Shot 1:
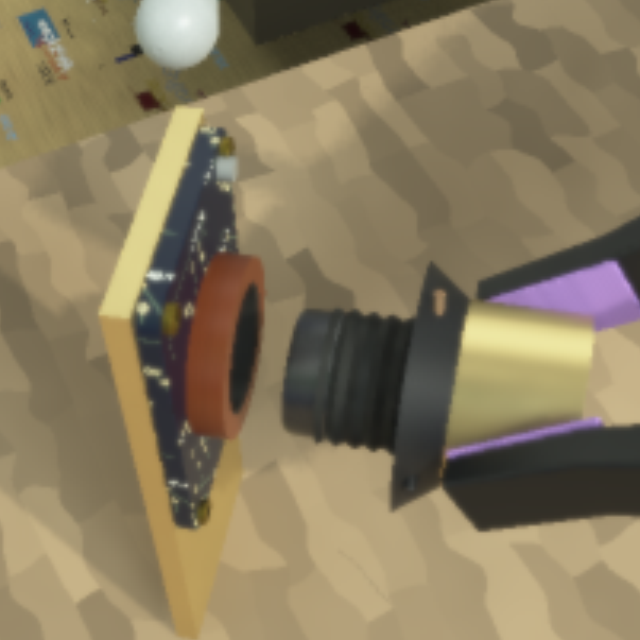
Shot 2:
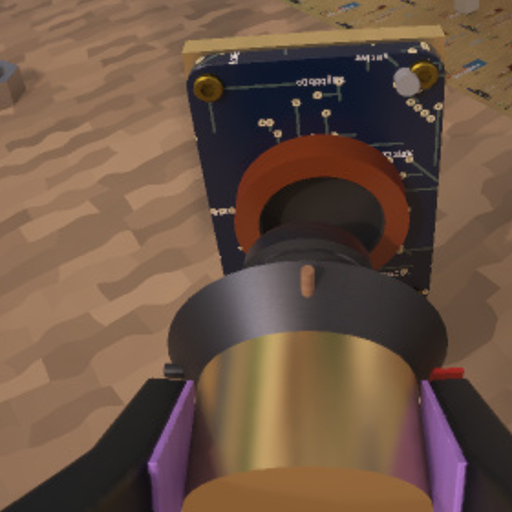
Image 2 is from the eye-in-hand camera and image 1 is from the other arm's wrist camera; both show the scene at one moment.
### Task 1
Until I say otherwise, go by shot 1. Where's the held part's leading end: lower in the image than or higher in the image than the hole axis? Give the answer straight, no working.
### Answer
lower
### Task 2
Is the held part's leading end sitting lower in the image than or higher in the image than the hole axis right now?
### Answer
lower
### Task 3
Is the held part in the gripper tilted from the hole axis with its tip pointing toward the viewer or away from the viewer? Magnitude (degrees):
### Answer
1 degree away
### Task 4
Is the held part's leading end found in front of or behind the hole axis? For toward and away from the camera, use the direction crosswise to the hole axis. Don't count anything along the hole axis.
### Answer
in front
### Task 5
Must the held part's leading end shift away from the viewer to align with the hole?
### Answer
yes
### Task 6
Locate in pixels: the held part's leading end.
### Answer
(295, 370)
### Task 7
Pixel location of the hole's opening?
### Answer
(245, 349)
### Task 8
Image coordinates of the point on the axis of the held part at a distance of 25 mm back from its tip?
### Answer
(402, 386)
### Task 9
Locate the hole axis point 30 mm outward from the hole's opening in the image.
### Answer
(371, 366)
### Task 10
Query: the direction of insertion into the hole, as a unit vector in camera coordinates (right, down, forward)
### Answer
[-0.97, -0.16, 0.21]
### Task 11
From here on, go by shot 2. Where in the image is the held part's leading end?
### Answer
(307, 266)
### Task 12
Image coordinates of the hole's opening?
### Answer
(322, 226)
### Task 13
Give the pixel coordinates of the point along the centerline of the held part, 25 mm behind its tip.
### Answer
(307, 350)
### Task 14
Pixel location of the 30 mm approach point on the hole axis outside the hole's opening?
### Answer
(326, 319)
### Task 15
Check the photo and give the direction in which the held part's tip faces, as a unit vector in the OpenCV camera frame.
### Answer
[0.00, -0.55, 0.84]
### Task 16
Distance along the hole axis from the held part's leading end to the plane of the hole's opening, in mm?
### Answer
13 mm
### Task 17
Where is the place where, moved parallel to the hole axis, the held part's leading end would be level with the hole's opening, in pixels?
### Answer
(306, 229)
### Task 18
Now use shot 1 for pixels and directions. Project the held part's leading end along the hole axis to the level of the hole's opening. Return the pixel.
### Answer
(241, 363)
